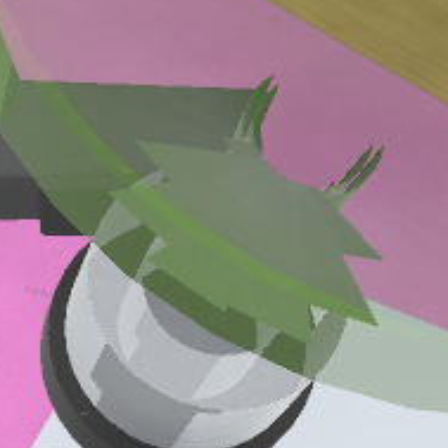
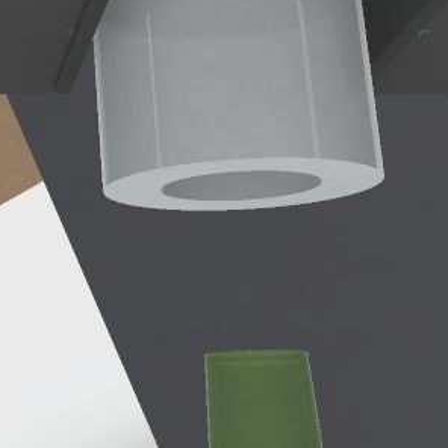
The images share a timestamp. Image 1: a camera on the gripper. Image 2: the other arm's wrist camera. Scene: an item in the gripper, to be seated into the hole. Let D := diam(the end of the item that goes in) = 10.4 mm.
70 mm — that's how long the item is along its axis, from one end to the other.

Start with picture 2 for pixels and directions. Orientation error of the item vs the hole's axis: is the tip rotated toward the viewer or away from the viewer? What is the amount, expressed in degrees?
0°
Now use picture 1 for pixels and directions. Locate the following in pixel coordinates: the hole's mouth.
[217, 282]
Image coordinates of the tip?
[250, 232]
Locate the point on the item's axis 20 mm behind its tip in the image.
[303, 146]
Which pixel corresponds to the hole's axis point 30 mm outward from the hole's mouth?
[290, 167]
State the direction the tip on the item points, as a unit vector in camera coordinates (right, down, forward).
[0.00, 0.40, 0.92]
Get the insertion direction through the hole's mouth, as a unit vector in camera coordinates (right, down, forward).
[0.00, 0.40, 0.92]
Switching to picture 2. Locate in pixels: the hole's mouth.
[239, 186]
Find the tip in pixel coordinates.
[255, 353]
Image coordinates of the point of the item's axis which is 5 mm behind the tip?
[261, 414]
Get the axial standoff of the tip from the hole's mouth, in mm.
14
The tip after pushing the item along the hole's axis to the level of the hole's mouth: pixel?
[239, 186]
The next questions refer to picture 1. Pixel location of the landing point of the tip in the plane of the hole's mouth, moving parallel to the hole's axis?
[218, 282]
